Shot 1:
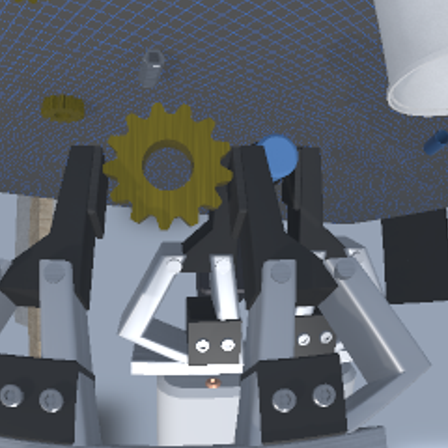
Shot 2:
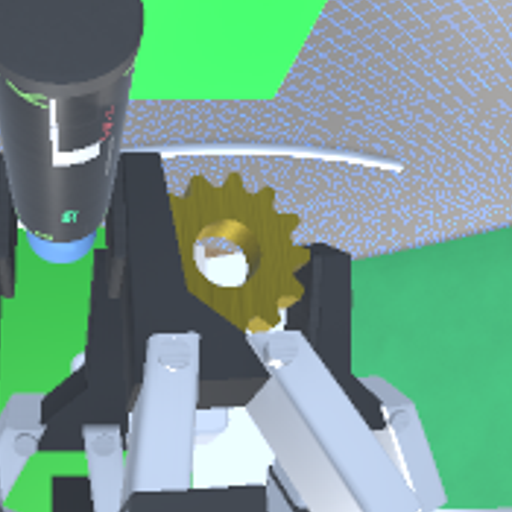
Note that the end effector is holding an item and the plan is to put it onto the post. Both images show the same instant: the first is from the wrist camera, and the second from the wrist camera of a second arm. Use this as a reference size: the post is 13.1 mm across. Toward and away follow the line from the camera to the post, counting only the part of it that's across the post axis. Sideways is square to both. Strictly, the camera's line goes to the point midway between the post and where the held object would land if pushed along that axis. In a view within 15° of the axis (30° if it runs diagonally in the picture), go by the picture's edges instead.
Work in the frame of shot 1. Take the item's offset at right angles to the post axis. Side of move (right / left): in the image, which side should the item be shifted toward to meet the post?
Right
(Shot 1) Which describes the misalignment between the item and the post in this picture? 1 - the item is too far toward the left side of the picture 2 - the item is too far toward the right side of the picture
1
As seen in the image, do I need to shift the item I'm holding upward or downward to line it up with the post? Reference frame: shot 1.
upward
